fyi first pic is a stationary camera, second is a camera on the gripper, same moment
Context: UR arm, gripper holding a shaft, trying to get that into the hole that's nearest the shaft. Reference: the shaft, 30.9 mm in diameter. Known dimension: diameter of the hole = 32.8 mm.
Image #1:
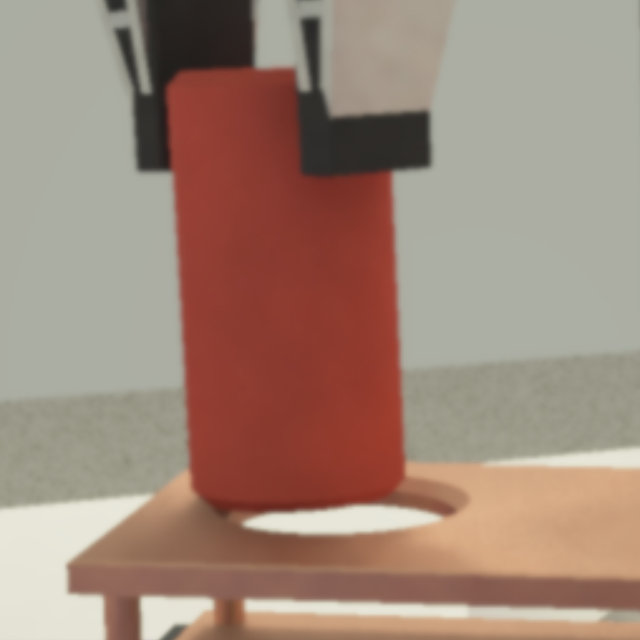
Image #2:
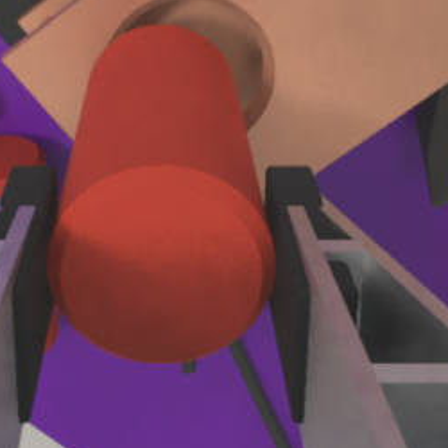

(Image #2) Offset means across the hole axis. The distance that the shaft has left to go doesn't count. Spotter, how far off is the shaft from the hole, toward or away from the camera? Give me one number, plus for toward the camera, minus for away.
-2.3 mm

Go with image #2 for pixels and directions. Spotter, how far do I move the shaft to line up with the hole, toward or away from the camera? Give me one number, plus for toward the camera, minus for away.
+2.3 mm

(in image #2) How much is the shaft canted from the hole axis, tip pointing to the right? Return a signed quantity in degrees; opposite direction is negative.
+2.2

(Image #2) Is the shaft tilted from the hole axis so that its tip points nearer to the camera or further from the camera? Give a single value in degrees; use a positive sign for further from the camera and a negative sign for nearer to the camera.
+0.5
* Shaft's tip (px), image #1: (299, 494)
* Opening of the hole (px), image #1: (341, 501)
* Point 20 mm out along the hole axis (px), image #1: (338, 363)
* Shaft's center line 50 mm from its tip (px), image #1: (281, 144)
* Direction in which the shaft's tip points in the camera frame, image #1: [0.04, 0.99, 0.15]
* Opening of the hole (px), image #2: (188, 75)
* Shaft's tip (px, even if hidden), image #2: (161, 91)
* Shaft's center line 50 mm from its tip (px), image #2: (161, 230)
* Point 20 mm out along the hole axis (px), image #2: (196, 118)
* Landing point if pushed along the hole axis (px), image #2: (161, 89)
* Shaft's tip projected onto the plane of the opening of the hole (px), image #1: (299, 498)
